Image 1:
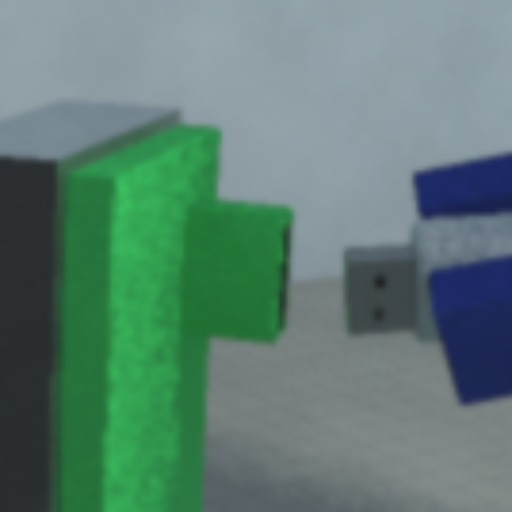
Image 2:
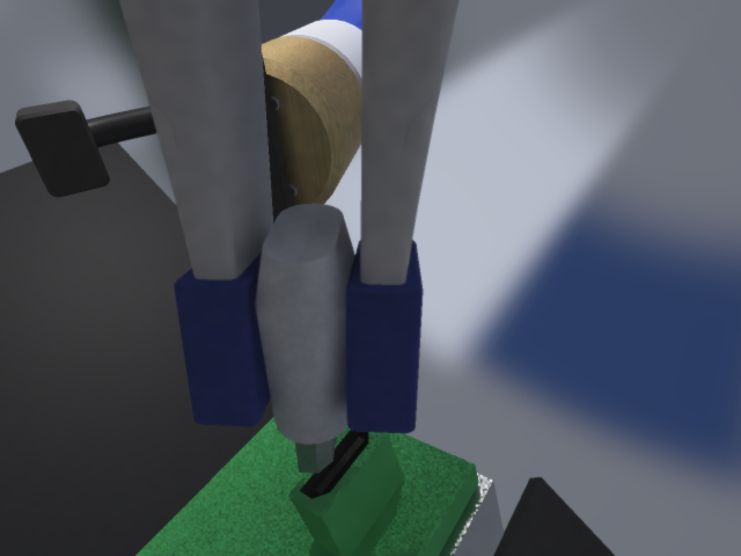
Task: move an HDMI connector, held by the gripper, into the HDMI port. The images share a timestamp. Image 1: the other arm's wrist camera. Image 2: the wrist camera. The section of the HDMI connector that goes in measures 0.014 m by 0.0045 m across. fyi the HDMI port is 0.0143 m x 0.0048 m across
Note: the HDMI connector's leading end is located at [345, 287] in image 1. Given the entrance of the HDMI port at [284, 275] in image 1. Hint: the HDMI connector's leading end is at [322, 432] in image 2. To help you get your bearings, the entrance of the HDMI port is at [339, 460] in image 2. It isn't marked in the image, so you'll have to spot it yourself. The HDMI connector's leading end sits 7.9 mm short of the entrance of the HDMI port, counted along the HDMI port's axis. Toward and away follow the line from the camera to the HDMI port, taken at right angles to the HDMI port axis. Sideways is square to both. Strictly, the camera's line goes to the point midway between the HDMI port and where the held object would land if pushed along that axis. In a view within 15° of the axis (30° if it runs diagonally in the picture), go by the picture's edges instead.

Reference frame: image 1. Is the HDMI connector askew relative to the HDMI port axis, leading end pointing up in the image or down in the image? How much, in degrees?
Down, 10.4 deg

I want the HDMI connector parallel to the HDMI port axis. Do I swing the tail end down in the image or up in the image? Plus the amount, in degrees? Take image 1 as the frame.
Down, 10.4 deg

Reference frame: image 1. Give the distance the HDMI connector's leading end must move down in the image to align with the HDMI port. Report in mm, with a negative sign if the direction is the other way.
-0.7

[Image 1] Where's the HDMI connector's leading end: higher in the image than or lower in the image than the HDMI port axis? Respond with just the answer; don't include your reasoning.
Lower

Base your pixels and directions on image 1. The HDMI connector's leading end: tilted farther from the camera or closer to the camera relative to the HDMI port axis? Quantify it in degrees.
Closer, 10.8 deg

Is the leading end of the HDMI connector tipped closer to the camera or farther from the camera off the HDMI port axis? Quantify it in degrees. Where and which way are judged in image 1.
Closer, 10.8 deg

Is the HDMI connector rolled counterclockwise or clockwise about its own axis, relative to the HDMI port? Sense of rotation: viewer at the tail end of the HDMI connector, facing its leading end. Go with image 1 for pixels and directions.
Counterclockwise

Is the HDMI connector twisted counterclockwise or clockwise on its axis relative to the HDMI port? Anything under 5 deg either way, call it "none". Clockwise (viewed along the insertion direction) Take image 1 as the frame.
Counterclockwise
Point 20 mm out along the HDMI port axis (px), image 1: [438, 292]
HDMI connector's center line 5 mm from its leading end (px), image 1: [383, 285]
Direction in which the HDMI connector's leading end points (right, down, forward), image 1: [-1.00, 0.07, -0.04]
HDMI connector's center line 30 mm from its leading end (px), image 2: [307, 260]
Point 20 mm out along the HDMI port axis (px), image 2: [297, 369]
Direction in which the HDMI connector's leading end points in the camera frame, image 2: [0.00, 0.84, 0.54]
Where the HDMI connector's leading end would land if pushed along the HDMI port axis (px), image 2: [337, 465]
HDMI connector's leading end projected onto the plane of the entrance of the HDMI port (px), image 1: [284, 280]

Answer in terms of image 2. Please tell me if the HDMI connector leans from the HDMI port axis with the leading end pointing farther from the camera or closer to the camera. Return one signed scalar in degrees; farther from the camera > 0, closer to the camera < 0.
7.7

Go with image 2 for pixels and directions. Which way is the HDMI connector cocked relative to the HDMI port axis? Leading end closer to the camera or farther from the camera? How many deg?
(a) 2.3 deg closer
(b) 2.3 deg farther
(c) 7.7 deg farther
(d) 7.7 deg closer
c
